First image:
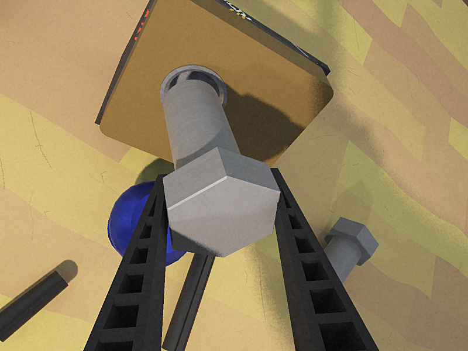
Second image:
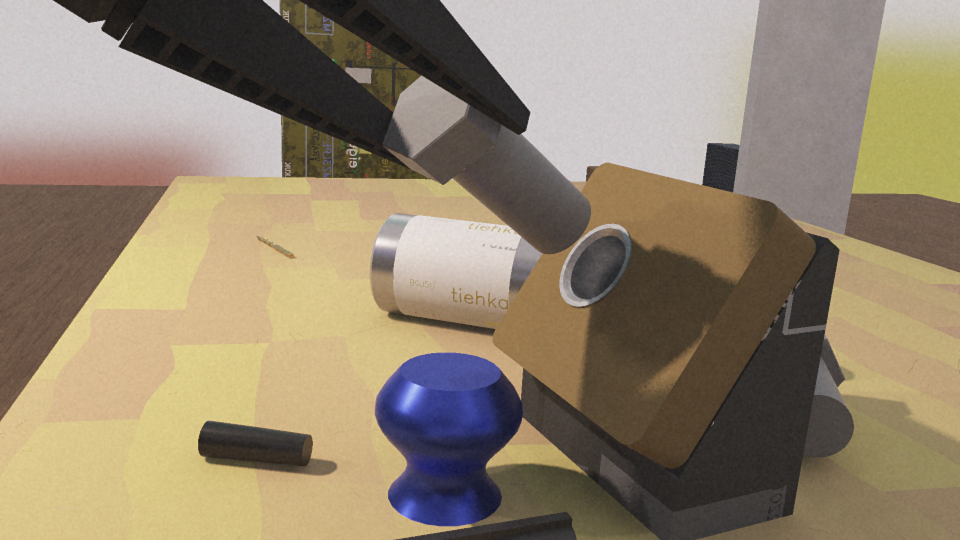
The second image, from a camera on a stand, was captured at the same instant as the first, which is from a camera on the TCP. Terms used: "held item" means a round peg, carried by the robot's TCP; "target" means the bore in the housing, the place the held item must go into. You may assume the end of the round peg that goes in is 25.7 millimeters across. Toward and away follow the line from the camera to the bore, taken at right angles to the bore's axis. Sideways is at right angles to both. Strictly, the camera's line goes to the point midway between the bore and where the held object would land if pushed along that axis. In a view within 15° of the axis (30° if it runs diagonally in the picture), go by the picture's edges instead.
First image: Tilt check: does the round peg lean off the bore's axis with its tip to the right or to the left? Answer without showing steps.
left

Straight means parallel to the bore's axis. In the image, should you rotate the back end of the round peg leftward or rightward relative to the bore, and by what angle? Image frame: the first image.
Leftward, 10°

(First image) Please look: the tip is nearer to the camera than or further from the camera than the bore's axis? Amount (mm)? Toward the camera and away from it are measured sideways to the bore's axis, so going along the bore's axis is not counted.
7.0 mm nearer

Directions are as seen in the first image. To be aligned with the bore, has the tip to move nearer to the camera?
no

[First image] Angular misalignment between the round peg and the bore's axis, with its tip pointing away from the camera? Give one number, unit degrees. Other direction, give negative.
0

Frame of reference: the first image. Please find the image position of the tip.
(191, 104)

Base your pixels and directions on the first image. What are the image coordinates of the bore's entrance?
(193, 96)

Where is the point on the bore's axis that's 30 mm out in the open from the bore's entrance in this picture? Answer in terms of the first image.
(193, 131)

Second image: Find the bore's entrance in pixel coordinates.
(593, 264)

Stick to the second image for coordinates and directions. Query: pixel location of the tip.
(560, 223)

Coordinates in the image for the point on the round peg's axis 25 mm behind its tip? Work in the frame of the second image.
(518, 185)

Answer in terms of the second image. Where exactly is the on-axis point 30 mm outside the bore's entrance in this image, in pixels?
(535, 224)

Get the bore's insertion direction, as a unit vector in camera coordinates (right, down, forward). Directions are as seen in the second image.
[0.74, 0.46, 0.49]

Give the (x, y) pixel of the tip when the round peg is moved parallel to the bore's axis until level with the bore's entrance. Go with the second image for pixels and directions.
(595, 248)

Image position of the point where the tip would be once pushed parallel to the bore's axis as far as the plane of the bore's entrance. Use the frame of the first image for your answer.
(192, 84)
